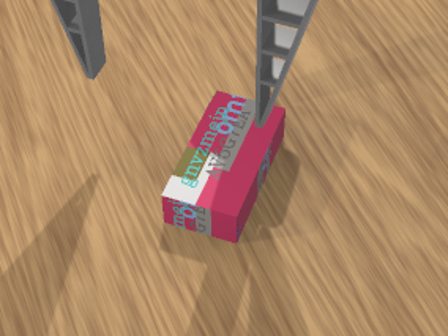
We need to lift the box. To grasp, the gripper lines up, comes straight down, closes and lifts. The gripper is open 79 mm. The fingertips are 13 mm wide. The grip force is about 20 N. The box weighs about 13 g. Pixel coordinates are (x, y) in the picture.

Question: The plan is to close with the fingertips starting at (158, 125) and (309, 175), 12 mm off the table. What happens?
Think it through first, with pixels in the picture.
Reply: Way in: clear.
The fingers overlap it by 8 mm from their tips.
Width at the pads: 36 mm
Once gripped, the pads press on it head-on.
Weight: about 13 g
Center of mass: (225, 164), 8 mm horizontally from the middle of where it's gripped
The pads can hold that.
Answer: It's held firmly, and lifts cleanly.
